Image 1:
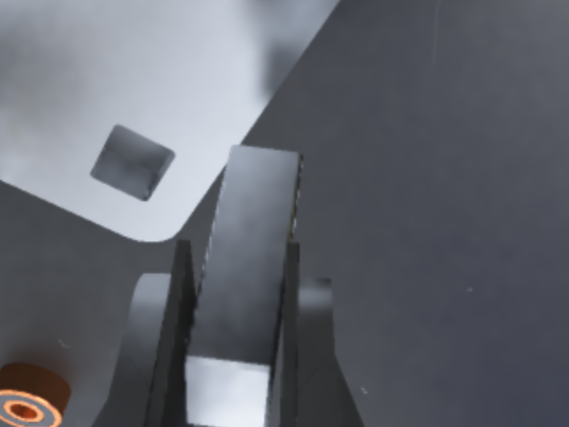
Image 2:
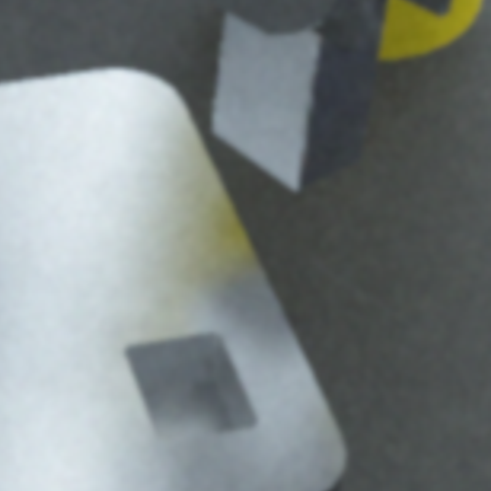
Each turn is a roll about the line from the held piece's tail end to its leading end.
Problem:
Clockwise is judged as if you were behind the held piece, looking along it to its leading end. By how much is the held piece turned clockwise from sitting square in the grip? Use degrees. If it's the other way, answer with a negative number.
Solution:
4

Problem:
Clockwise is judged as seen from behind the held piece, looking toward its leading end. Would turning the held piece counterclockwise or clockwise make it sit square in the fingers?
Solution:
counterclockwise

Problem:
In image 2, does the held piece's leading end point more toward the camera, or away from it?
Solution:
away

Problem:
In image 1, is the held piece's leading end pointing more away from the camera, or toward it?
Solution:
away

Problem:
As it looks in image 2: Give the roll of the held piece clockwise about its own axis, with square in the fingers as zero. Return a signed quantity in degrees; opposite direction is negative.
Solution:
4

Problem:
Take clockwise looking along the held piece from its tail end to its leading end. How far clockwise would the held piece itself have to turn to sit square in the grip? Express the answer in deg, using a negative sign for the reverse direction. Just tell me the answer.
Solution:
-4
